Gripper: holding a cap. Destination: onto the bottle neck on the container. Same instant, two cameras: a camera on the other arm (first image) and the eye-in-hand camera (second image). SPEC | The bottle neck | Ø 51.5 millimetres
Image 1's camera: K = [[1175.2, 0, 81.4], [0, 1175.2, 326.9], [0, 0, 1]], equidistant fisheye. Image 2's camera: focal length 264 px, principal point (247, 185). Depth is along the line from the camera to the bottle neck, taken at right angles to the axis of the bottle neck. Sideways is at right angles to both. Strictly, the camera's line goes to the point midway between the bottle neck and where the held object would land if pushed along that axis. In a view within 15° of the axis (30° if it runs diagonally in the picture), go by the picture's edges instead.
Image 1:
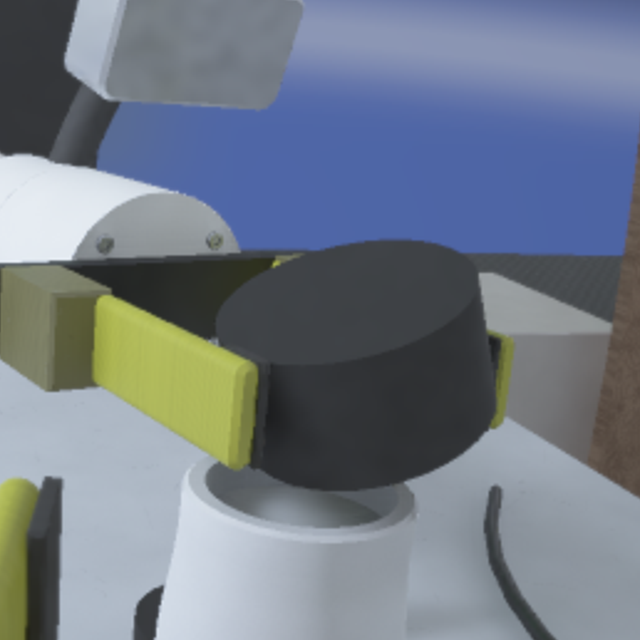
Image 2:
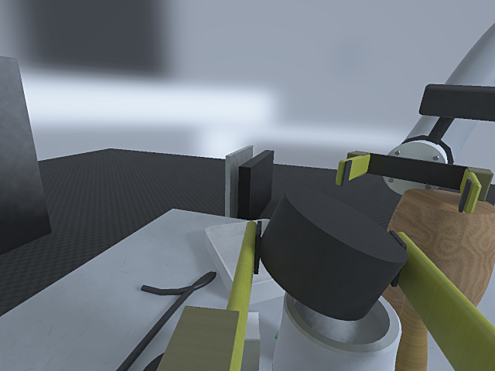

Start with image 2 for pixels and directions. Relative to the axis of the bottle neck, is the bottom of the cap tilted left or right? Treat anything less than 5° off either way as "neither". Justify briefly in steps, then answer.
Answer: Bottom at (311, 269)
20 mm back along its center line: (332, 235)
If it were straight, that would be at (316, 230)
The difference has a component of 16.8 px right
At about 2.36 px/mm, that's 16.8 / 2.36 = 7.1 mm
Its rear end leans asin(7.1 / 20) = 21° that way, so its bottom points left
Answer: left
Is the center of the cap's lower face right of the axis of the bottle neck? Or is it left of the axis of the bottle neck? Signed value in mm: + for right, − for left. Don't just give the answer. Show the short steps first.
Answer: Bottom at (311, 269), bottle neck at (339, 305)
Gap along the axis ≈ 15.7 mm
Pushed straight on, it lands at (308, 297)
Its miss has a component of 32.0 px left
Scale that way ≈ 2.24 px/mm
Offset = 32.0 / 2.24 = 14.3 mm
Answer: -14.3
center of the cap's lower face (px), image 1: (370, 416)
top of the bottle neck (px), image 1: (301, 486)
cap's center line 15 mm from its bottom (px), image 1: (358, 356)
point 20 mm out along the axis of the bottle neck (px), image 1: (312, 399)
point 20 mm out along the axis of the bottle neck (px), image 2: (345, 268)
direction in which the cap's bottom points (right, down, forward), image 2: [-0.39, 0.86, 0.31]
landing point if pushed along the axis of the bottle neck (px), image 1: (361, 483)
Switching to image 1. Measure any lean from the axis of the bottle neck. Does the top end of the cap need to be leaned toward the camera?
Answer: No
